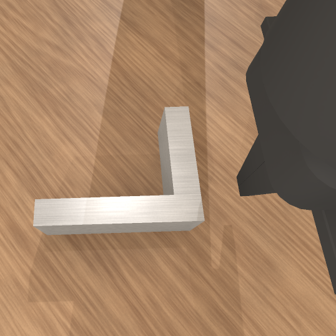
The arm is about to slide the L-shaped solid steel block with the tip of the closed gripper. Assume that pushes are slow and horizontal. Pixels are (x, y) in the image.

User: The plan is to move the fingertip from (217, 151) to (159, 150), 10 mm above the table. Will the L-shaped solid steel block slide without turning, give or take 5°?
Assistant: No
